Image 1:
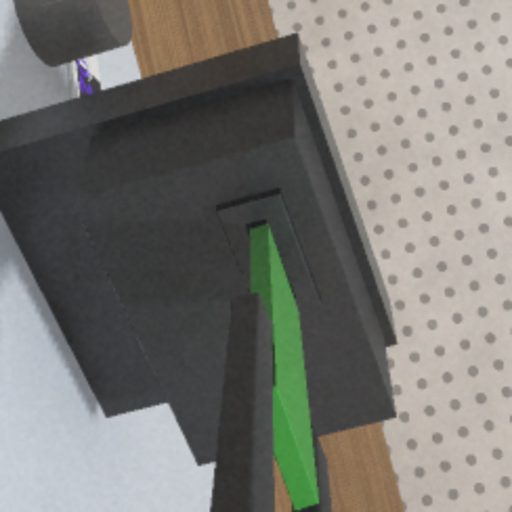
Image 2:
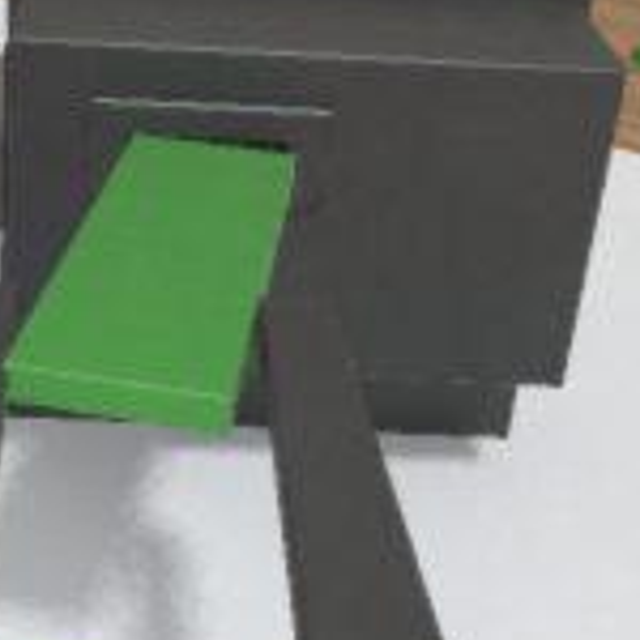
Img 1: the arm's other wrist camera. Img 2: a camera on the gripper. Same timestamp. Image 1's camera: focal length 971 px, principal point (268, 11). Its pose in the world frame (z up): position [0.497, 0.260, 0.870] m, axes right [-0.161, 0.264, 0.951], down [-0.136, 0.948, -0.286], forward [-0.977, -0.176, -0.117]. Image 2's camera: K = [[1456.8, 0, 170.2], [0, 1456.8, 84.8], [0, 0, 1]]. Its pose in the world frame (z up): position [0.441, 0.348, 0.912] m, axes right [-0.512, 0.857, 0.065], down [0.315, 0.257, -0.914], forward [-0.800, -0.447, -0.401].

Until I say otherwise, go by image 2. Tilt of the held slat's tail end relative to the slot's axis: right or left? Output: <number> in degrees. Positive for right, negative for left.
-10

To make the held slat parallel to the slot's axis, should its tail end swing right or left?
right

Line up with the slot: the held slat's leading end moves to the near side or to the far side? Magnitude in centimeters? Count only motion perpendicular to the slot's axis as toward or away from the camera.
far side, 0.1 cm

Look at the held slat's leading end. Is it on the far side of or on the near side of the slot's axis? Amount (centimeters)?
near side, 0.1 cm

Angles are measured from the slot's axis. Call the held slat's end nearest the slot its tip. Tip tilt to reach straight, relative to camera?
7° toward the camera.

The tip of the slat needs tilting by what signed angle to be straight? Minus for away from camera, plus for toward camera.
+7°

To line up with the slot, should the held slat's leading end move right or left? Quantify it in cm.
left, 0.1 cm
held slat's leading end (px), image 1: (274, 270)
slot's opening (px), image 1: (270, 262)
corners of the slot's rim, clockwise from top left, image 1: (245, 225), (264, 220), (295, 297), (276, 302)
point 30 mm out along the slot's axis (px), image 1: (271, 369)
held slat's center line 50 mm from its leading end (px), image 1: (283, 417)
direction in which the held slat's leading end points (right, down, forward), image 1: [-0.02, -0.18, 0.98]
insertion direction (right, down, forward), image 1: [0.00, -0.38, 0.92]
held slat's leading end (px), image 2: (213, 158)
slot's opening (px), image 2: (208, 154)
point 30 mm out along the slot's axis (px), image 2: (219, 283)
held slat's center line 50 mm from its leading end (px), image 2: (132, 356)
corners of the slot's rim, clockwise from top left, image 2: (128, 135), (291, 144), (287, 173), (126, 165)
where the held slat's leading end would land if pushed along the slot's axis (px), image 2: (213, 150)
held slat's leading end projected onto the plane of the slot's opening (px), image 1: (274, 263)
